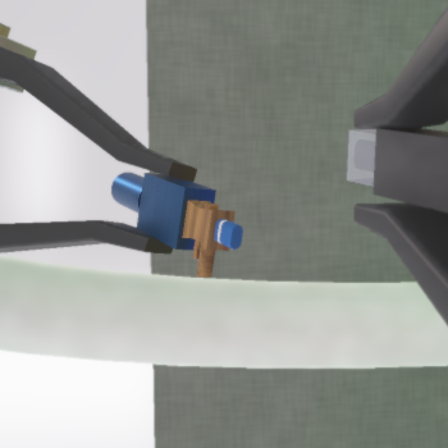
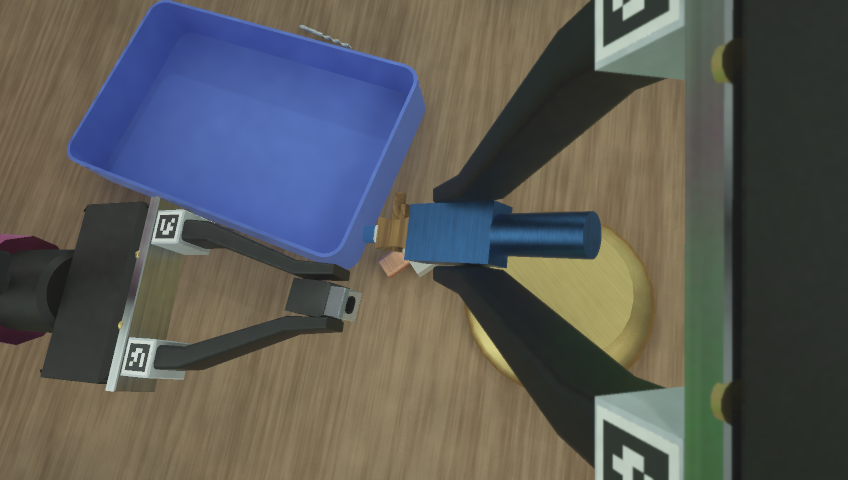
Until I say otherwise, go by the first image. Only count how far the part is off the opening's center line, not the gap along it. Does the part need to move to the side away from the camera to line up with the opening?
Yes
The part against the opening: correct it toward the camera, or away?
away
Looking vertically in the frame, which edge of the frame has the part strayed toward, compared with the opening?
The bottom edge
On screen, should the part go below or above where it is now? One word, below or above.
above
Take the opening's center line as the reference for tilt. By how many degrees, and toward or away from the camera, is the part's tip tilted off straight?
4 degrees, toward the camera.
